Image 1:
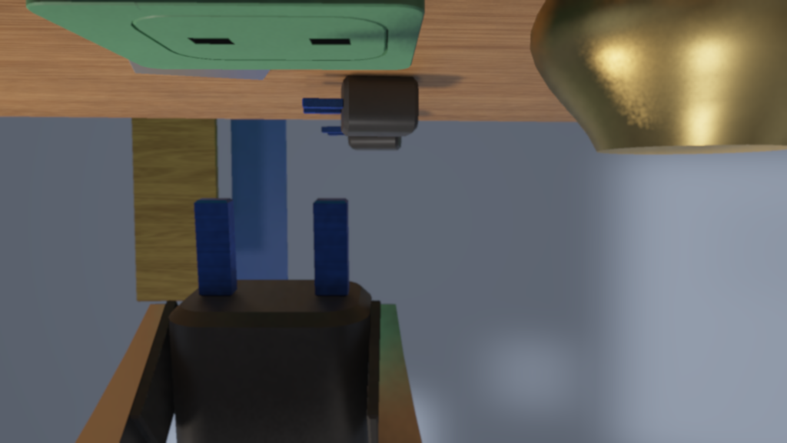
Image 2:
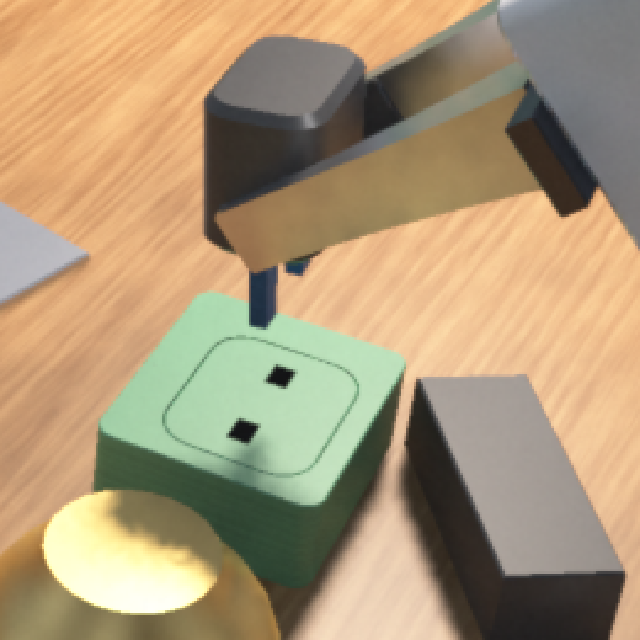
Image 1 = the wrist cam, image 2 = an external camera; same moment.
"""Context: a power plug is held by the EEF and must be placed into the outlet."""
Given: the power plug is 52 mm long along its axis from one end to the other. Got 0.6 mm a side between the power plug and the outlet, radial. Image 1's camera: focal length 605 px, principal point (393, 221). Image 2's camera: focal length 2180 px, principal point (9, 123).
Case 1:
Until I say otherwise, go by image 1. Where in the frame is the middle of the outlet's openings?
(271, 41)
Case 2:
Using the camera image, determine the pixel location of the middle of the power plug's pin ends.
(272, 199)
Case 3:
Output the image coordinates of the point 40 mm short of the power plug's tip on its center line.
(278, 398)
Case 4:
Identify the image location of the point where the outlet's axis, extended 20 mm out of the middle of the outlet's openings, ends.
(272, 149)
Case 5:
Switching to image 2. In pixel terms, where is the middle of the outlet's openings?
(262, 403)
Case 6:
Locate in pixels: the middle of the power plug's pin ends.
(280, 294)
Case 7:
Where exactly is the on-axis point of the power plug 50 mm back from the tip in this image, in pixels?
(285, 84)
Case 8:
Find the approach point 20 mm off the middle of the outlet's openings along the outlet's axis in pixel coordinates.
(272, 329)
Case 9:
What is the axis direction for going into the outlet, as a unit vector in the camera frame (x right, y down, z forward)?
[-0.05, 0.85, 0.52]
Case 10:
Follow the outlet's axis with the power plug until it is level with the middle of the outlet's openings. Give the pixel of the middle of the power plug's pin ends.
(264, 404)
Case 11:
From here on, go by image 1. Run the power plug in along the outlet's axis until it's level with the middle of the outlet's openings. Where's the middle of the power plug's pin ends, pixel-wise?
(270, 40)
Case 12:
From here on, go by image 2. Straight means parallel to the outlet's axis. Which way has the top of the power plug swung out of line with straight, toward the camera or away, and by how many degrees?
Away from the camera, 2°
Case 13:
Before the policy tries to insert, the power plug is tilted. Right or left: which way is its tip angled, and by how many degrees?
Right, 6 degrees
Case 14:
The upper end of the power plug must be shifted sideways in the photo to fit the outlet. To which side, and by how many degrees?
Right, 6°
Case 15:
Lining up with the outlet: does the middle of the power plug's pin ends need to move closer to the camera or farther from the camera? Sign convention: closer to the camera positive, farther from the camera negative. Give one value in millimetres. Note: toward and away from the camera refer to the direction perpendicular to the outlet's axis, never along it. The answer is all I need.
-0.1
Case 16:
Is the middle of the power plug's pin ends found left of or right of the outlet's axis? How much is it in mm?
Right, 0.6 mm
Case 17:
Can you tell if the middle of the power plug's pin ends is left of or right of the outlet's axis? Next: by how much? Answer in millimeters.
Right, 0.6 mm
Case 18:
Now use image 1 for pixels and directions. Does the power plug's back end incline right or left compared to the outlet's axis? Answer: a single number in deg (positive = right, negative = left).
1
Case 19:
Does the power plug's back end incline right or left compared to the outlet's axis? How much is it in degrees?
Right, 1°
